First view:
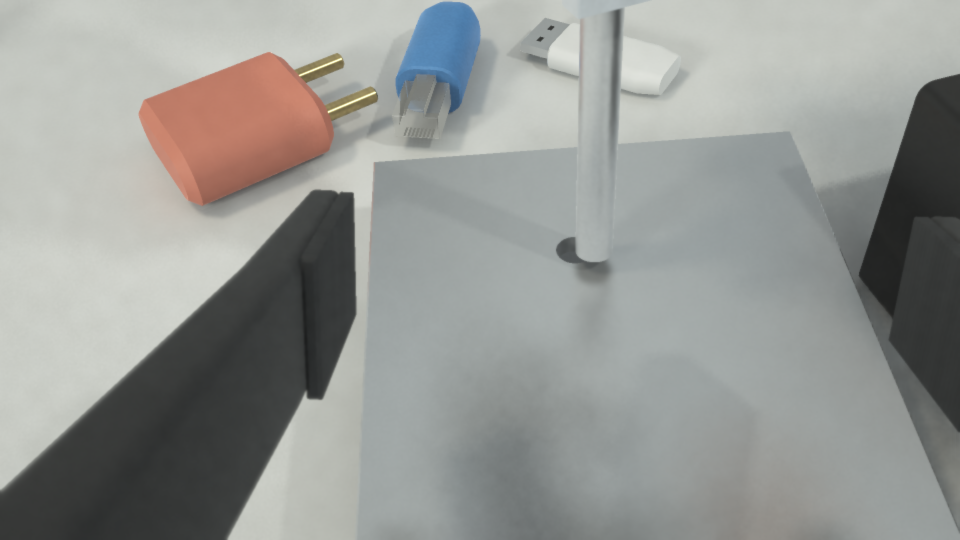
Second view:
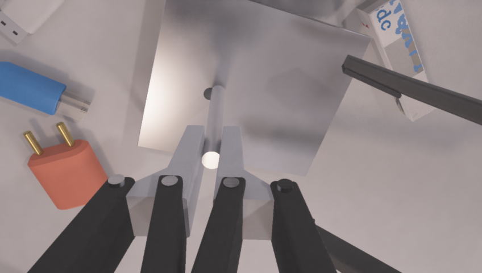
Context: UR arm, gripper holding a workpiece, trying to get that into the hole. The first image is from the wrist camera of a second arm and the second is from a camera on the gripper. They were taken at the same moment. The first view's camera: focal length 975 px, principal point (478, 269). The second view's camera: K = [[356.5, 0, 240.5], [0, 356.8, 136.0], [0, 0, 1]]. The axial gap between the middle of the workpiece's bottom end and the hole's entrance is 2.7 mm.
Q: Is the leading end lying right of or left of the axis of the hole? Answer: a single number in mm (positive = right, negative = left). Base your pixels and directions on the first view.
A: 3.6
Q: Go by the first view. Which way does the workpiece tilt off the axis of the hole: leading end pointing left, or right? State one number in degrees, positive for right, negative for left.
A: 0
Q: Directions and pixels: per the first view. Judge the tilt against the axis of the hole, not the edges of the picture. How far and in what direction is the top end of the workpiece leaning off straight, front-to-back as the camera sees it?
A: 7° away from the camera
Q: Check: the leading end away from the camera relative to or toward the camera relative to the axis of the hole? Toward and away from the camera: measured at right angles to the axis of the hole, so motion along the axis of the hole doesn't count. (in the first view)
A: Toward
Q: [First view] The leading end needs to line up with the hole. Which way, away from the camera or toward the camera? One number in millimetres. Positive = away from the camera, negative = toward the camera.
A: 2.7
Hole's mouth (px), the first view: (574, 249)
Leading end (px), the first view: (593, 250)
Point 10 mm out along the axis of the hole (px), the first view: (575, 212)
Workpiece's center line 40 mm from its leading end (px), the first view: (600, 59)
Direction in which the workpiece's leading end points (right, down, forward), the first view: [0.05, 0.77, 0.64]
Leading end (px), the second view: (218, 91)
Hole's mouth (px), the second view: (210, 93)
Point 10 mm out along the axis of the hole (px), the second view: (211, 102)
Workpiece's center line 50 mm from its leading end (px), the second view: (213, 137)
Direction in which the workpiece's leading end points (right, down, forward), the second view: [-0.02, -0.47, 0.88]
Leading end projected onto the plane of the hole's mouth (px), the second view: (217, 89)
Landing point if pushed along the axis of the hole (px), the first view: (593, 260)
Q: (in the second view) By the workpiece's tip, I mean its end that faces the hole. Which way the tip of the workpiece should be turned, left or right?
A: It should be turned to the left.
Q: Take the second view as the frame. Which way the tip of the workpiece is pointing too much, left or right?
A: It points too much to the right.
